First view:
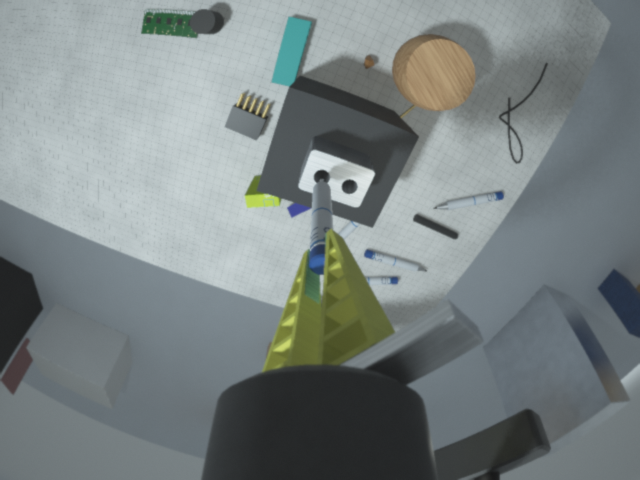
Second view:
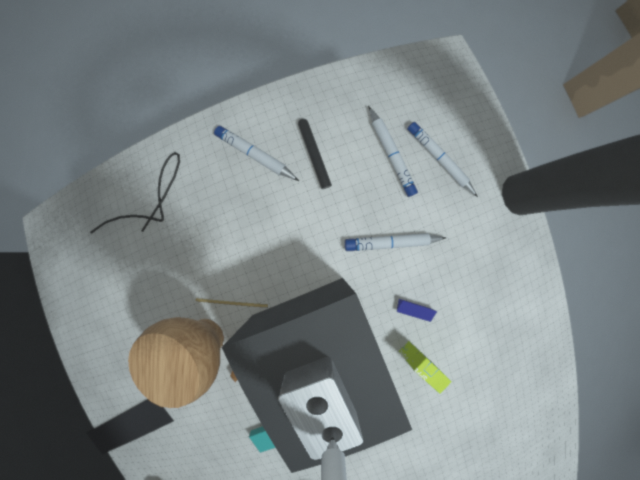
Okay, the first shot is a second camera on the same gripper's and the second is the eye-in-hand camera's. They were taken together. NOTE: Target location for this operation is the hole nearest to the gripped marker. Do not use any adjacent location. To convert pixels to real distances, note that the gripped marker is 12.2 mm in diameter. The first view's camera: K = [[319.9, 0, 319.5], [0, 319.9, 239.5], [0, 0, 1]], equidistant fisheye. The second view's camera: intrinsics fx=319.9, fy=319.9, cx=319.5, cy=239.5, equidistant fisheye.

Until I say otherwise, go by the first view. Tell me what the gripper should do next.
It's lined up and straight, so guide it straight in.
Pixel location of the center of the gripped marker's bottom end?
(321, 179)
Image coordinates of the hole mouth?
(321, 177)
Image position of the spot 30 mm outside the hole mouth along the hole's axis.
(321, 195)
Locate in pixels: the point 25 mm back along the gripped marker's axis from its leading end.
(321, 193)
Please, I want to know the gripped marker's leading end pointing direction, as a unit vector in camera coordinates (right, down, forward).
[0.00, -0.55, 0.84]
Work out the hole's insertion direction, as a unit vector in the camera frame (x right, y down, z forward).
[0.02, -0.57, 0.82]
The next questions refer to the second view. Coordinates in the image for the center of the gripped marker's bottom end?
(332, 437)
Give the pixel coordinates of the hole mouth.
(332, 434)
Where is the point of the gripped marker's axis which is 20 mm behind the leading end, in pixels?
(333, 457)
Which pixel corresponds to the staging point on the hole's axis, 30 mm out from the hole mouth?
(334, 465)
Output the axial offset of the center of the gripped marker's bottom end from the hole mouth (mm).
3.1
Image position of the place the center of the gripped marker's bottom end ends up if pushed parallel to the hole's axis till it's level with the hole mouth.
(332, 434)
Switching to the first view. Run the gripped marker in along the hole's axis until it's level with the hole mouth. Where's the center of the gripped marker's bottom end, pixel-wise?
(321, 177)
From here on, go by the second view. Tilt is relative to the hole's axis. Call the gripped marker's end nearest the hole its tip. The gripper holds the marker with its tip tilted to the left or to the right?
The tip is tilted to the right.
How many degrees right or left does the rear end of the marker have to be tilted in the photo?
2° right.
